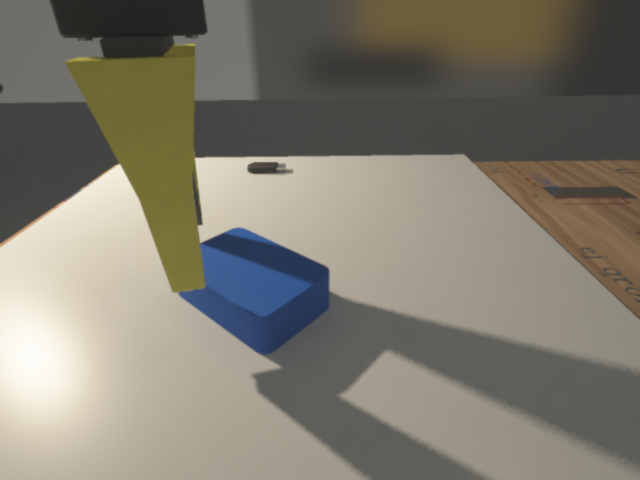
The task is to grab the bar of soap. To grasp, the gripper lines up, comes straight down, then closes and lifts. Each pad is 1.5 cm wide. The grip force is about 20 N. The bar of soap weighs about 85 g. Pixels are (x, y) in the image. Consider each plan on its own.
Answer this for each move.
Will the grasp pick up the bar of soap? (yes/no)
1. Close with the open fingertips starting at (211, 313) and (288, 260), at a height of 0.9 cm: yes
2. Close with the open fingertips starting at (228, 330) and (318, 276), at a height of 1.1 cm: yes
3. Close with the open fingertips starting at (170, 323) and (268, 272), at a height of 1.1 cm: no
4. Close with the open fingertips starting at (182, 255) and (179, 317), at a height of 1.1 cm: no
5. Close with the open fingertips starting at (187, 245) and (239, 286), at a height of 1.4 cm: no
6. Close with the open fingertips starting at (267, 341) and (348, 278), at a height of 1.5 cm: no
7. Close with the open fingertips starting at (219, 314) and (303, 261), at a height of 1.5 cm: yes
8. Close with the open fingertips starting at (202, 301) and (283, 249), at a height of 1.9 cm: yes
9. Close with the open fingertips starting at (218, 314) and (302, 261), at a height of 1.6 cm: yes
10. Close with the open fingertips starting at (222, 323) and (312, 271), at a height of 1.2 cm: yes
